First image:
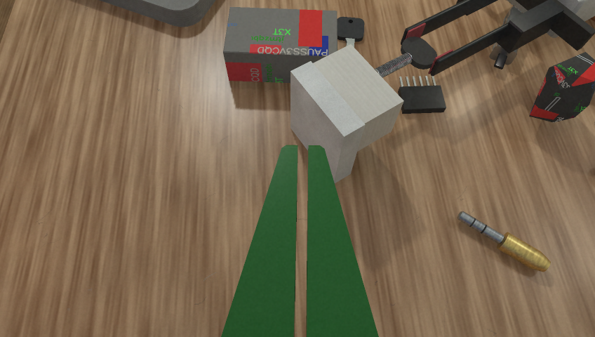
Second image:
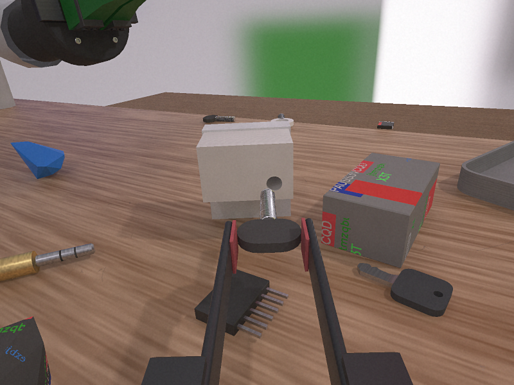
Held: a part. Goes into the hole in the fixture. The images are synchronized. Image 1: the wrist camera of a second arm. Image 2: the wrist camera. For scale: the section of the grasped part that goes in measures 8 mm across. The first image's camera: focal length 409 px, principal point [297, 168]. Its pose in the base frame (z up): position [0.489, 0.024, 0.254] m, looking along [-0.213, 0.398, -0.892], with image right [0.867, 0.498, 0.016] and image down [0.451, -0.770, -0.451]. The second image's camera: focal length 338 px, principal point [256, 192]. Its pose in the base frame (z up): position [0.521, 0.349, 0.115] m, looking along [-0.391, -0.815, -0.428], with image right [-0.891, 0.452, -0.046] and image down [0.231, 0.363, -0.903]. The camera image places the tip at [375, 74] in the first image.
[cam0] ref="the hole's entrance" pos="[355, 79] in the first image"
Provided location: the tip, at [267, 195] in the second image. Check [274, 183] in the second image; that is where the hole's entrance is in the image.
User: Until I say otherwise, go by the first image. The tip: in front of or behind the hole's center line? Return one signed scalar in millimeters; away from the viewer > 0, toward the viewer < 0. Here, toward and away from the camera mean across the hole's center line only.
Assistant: -2.0

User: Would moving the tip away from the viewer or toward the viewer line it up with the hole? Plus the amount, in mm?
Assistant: 2.0 mm away

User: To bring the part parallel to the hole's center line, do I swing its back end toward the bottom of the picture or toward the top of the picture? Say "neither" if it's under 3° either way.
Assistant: neither

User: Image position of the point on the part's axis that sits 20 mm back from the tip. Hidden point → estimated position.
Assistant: [399, 62]

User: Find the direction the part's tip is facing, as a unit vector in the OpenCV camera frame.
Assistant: [-0.84, 0.46, -0.27]

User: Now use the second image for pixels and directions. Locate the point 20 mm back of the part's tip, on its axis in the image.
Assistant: [268, 214]

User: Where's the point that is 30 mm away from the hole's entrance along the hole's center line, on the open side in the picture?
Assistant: [277, 209]

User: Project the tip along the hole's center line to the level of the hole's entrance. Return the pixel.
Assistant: [266, 184]

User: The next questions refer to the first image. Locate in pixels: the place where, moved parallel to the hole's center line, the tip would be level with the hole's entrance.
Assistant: [359, 83]
